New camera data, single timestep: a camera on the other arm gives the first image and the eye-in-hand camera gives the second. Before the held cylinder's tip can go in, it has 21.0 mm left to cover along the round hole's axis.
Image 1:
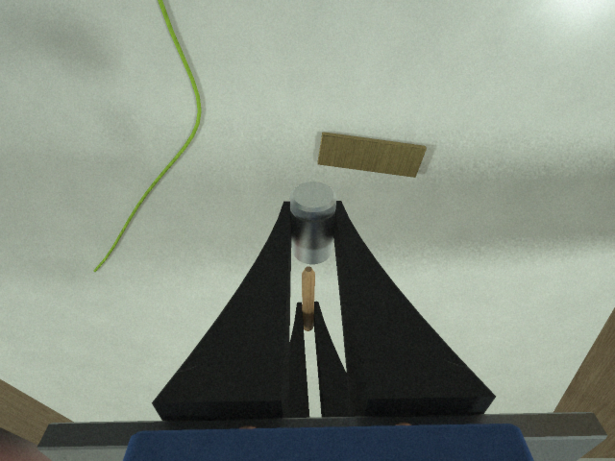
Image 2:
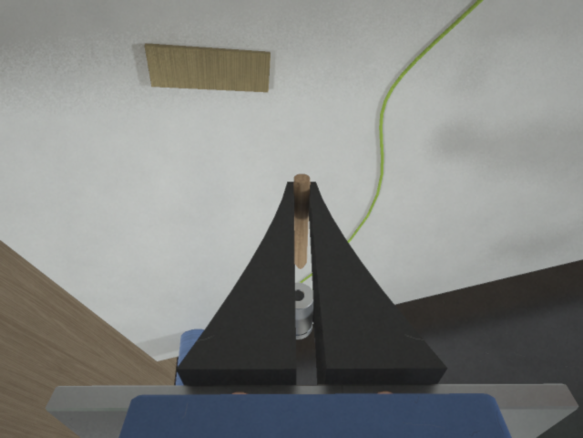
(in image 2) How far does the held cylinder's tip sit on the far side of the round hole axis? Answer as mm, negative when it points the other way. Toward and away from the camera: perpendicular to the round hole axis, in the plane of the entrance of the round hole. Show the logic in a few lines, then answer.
Image 2: tip at (300, 266), round hole at (297, 295)
Image 1: tip at (308, 269), round hole at (312, 249)
Let g be the gap along the axis, d the offset away from image 2's camera, and s the offset to the right in image 2
s ≈ 1.2 mm
In image 2 it looks 16.0 mm out along the axis: 0.59 g + 0.81 d = 16.0
In image 1 it looks 10.6 mm out along the axis: 0.66 g - 0.74 d + 0.09 s = 10.6
Solving: g = 20.9 mm, d = 4.5 mm
Final answer: 4.5

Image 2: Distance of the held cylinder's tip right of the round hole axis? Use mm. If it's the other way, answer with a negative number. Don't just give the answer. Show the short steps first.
Tip at (300, 266), round hole at (297, 295)
Gap along the axis ≈ 21.0 mm
Pushed straight in, it lands at (299, 289)
Its miss has a component of 1.9 px right
Scale that way ≈ 1.65 px/mm
Offset = 1.9 / 1.65 = 1.2 mm
Final answer: 1.2
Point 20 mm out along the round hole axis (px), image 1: (311, 274)
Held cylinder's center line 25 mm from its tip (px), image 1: (308, 295)
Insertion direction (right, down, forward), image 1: [0.00, -0.70, -0.71]
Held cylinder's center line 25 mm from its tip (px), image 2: (300, 234)
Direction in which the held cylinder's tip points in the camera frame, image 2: [0.01, 0.75, 0.66]
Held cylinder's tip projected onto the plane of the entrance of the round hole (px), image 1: (308, 242)
